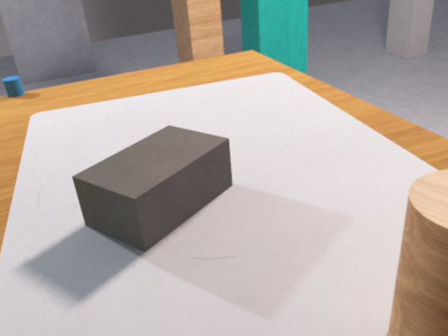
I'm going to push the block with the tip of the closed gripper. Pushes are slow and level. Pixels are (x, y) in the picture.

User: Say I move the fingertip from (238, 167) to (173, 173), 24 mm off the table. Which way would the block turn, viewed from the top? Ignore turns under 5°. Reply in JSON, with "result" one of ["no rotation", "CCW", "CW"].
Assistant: {"result": "CCW"}
